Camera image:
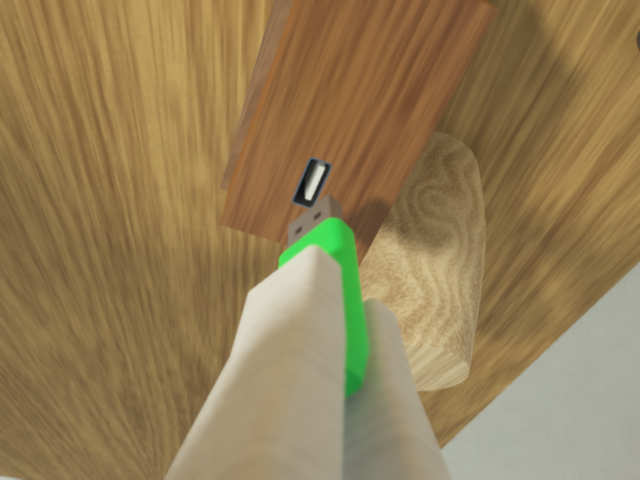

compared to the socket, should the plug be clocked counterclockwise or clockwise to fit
counterclockwise

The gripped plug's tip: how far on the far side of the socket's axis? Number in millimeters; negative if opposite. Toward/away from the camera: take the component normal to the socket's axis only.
-1

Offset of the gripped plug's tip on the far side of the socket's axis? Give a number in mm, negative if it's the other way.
-1

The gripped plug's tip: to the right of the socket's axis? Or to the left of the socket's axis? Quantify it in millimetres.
right, 1 mm

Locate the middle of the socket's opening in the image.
[311, 183]

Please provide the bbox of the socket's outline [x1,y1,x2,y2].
[292, 158, 331, 208]

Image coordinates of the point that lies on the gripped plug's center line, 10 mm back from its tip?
[315, 241]

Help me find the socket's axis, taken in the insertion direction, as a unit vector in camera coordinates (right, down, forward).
[-0.02, -0.56, 0.83]

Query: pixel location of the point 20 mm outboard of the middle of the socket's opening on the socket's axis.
[312, 228]

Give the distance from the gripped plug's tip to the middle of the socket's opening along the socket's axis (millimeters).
17 mm

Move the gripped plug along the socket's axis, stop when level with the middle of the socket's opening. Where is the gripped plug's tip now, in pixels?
[313, 178]
